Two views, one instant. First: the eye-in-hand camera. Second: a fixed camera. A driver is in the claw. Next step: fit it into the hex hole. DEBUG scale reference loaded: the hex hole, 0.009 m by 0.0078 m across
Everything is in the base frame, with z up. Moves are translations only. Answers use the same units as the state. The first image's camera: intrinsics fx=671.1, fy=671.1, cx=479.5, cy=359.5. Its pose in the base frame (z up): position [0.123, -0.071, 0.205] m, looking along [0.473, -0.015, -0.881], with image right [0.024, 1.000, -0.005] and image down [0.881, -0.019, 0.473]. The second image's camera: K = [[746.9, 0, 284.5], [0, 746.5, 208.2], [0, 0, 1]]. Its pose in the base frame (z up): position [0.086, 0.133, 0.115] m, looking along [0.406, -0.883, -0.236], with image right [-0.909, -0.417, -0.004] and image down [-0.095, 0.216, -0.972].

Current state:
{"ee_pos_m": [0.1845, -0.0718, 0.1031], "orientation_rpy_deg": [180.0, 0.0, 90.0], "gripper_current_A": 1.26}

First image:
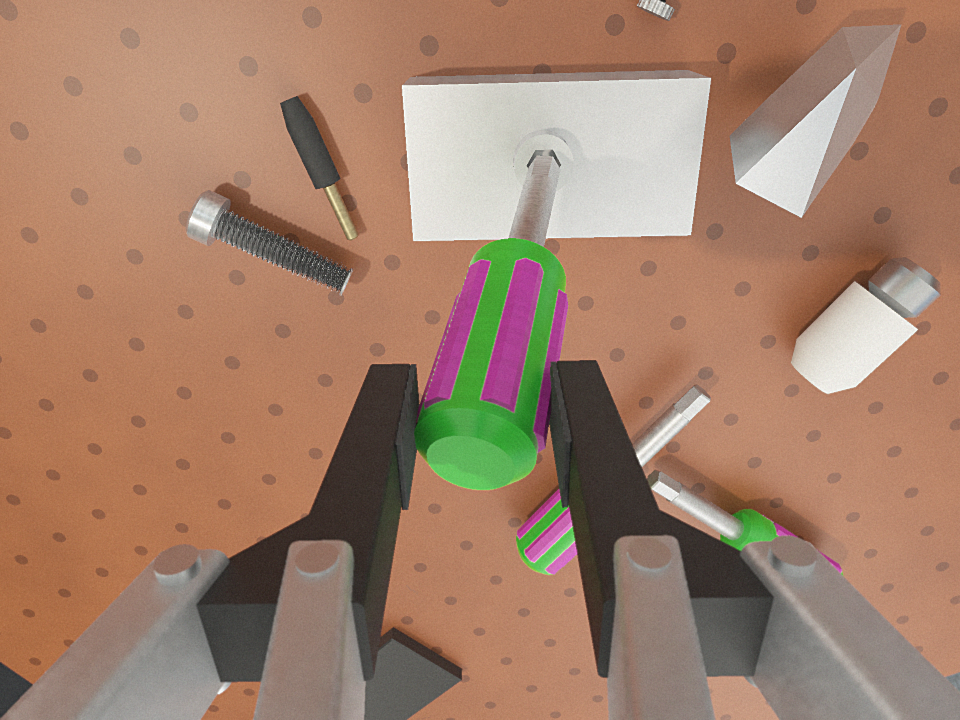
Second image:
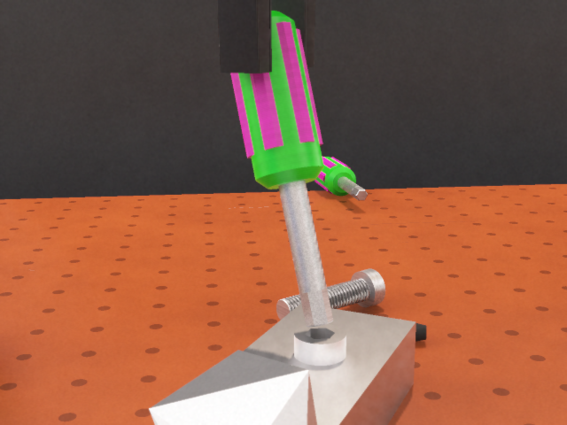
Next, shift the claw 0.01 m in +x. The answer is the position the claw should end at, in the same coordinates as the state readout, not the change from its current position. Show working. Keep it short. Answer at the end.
Now at [0.1845, -0.0718, 0.1031]
Move by [0.0100, 0.0000, 0.0000]
x: 0.1845 + 0.0100 = 0.1945
y: -0.0718 + 0.0000 = -0.0718
z: 0.1031 + 0.0000 = 0.1031
Answer: [0.1945, -0.0718, 0.1031]
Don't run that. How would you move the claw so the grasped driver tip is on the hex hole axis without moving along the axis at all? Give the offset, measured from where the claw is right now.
[0.0000, 0.0000, 0.0000]
